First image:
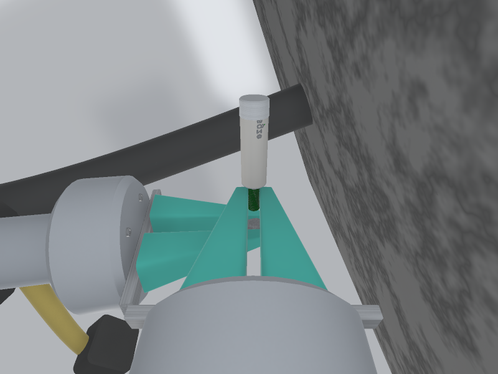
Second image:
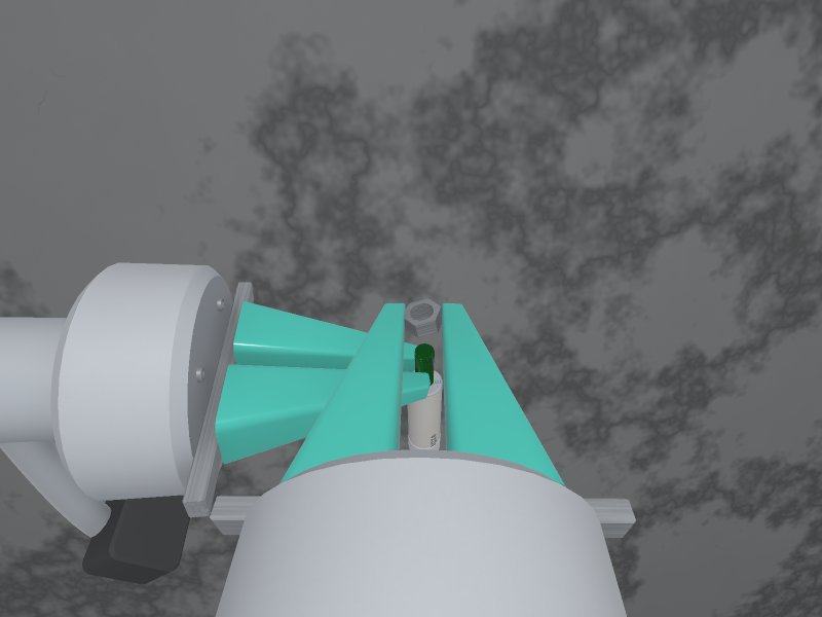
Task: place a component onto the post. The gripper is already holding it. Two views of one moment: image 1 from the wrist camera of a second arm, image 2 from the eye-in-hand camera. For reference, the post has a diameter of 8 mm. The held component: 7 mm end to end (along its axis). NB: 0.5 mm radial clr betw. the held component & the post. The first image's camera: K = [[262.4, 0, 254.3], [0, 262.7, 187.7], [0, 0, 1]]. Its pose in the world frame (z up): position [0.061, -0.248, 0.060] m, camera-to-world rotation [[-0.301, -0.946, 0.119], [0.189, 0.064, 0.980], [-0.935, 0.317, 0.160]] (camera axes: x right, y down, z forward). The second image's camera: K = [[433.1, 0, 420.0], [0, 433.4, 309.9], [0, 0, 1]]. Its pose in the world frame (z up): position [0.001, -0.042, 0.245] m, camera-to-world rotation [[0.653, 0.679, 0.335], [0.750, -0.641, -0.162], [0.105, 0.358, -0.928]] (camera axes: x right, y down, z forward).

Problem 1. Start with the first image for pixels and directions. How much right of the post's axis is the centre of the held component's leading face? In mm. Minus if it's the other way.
+1.3
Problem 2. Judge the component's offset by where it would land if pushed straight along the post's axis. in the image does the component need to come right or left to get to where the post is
left
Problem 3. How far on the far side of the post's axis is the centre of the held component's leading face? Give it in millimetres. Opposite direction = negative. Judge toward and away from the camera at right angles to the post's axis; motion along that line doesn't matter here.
+0.3
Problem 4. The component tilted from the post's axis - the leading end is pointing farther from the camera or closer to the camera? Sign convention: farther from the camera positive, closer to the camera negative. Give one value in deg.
+10
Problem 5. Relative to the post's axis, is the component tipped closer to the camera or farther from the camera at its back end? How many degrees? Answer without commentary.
closer, 10°
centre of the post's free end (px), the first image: (253, 207)
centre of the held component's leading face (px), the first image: (255, 222)
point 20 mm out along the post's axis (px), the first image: (253, 230)
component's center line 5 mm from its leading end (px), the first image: (255, 228)
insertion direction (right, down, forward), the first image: [0.01, -0.84, -0.54]
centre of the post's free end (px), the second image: (424, 350)
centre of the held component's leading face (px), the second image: (424, 324)
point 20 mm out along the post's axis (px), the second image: (424, 313)
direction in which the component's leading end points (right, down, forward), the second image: [0.18, 0.72, 0.67]
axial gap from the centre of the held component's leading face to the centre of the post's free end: 12.8 mm
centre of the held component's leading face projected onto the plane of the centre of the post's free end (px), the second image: (424, 347)
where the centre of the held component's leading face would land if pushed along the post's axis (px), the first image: (255, 207)
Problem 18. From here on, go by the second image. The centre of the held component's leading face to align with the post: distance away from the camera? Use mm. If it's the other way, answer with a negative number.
-1.3
